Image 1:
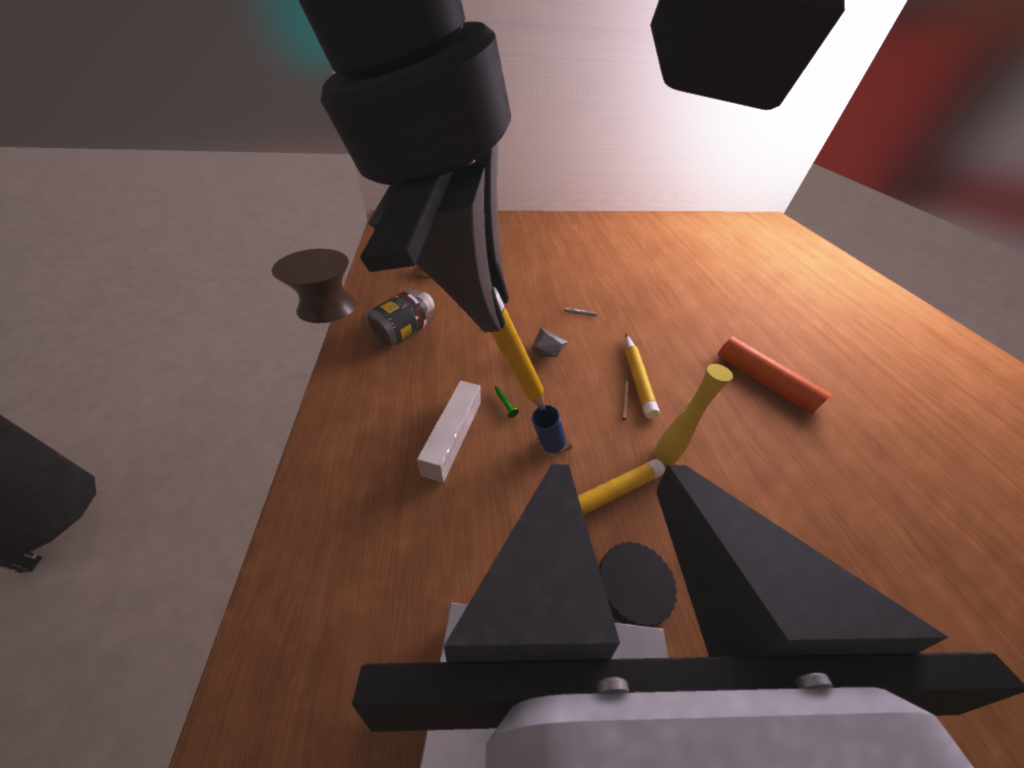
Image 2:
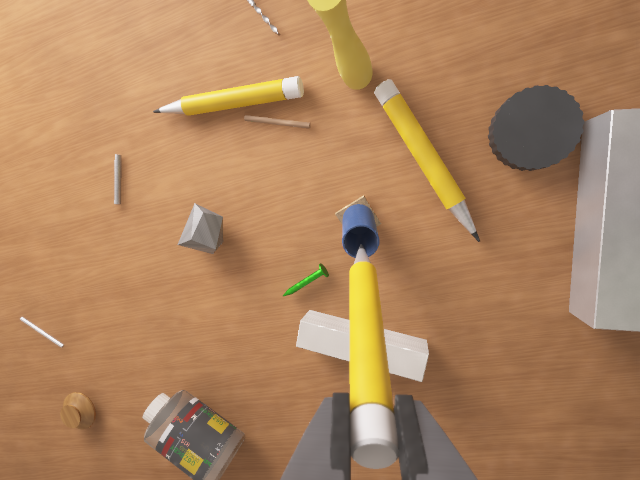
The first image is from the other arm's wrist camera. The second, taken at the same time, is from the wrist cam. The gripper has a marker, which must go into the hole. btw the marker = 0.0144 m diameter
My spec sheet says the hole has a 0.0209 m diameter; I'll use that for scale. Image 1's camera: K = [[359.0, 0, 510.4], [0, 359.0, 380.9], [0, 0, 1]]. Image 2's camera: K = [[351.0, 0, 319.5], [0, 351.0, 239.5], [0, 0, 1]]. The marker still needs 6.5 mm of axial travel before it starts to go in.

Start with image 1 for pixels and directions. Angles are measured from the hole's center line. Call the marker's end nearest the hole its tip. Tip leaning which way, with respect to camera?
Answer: Toward the camera.
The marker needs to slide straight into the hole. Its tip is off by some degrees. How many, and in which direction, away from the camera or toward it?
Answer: 2 degrees, toward the camera.
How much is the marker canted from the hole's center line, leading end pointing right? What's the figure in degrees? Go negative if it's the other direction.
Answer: 6
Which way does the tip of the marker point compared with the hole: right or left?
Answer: Right
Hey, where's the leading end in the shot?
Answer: [545, 412]
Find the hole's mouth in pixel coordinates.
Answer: [545, 416]
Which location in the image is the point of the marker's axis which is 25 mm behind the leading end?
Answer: [536, 396]
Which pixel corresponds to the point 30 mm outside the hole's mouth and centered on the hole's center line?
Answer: [539, 397]
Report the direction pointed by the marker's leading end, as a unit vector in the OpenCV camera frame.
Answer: [0.33, 0.57, 0.75]
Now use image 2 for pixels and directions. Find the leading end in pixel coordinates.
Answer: [361, 245]
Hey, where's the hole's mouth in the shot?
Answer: [360, 242]
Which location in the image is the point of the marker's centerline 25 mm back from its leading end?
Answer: [362, 267]
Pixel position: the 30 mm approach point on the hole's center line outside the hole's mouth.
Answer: [362, 262]
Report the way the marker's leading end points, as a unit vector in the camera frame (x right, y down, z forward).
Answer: [0.07, -0.47, 0.88]
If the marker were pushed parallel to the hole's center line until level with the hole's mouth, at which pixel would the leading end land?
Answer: [360, 241]
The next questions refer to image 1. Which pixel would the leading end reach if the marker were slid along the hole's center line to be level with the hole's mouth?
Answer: [546, 416]
